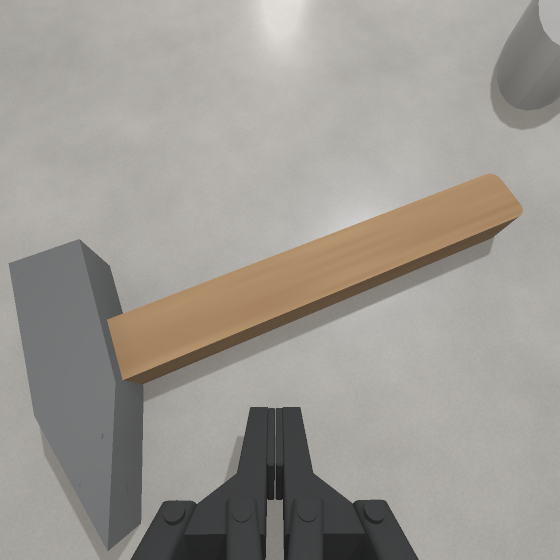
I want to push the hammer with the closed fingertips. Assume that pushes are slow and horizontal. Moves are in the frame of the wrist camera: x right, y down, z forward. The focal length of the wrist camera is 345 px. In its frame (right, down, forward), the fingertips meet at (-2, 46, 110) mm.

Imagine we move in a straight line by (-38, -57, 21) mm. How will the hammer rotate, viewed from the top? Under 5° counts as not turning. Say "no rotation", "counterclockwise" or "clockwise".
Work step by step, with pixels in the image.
The push goes from (275, 424) to (175, 251).
In the image, it goes mostly up.
The center of mass is at (112, 347).
The push's line passes right of the center of mass.
Pushing up, right of the center of mass, turns it counterclockwise.
Answer: counterclockwise
